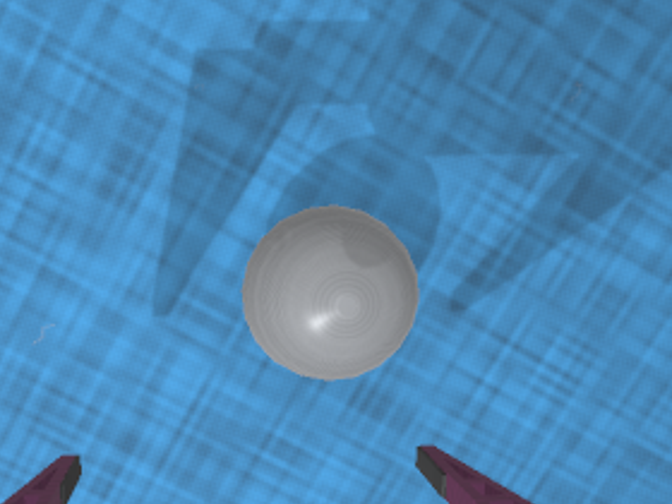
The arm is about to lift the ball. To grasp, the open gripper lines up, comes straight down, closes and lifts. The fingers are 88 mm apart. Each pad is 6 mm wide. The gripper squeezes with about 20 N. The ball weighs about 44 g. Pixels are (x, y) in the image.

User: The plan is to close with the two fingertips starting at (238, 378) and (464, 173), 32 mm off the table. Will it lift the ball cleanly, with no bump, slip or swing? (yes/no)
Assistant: yes
